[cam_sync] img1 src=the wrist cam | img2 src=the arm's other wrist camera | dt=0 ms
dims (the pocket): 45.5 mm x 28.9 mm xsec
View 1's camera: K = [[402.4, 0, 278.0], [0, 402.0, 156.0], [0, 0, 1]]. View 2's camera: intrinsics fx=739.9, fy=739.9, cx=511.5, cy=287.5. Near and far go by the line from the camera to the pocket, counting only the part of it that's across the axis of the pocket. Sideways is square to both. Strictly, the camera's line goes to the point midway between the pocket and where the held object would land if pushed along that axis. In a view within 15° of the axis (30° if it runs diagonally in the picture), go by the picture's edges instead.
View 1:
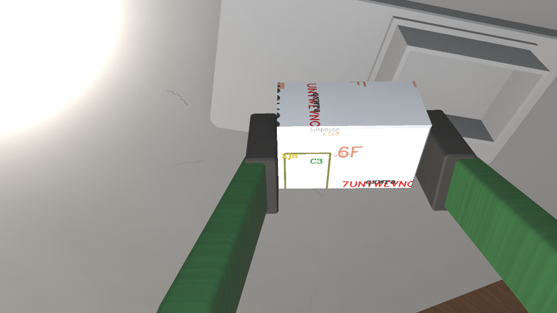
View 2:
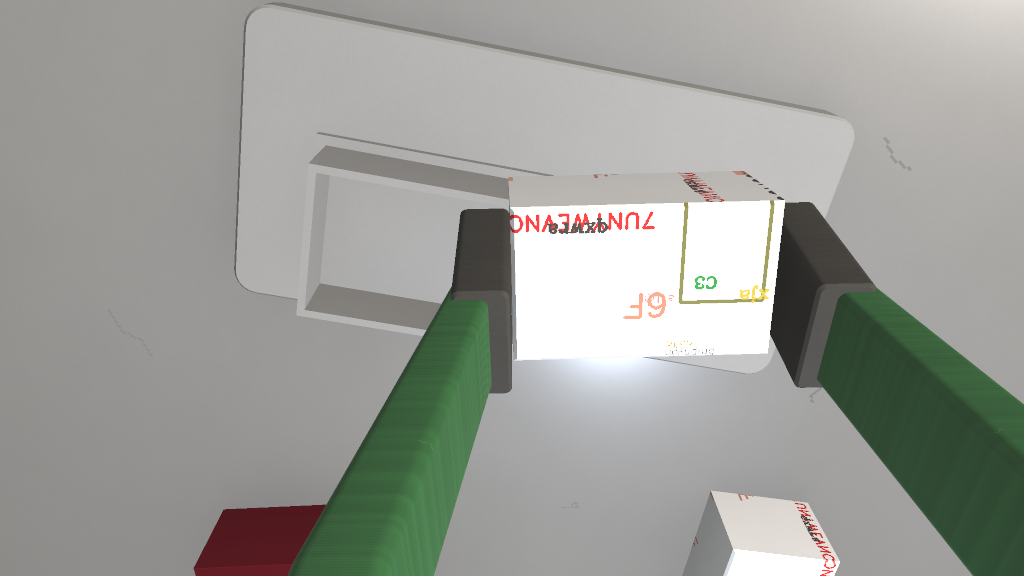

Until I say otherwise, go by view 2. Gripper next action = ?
Swing the held piece's back end 3° away from the camera, pivoting on its leading end. Roll it 12° clockwise, as seen from its back end. Move the held piece 39 mm left and 2 mm away from the camera. Then slide it straight in.
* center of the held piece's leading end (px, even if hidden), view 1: (341, 113)
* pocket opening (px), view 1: (456, 100)
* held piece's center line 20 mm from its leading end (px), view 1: (348, 154)
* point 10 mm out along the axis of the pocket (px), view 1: (466, 118)
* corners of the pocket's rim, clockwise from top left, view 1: (410, 50), (543, 74), (494, 141), (377, 123)
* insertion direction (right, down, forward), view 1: [0.00, -0.68, 0.74]
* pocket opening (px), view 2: (426, 264)
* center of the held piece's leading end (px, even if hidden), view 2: (623, 242)
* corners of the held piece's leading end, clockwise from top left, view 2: (511, 179), (739, 173), (727, 301), (514, 307)
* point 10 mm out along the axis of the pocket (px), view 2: (420, 284)
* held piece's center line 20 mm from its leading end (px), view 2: (641, 278)
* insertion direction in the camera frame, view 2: [-0.01, -0.41, 0.91]
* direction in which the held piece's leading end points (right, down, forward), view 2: [-0.02, -0.36, 0.93]
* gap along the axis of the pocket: 1 mm
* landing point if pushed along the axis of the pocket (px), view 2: (622, 240)
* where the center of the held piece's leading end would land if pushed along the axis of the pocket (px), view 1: (341, 111)
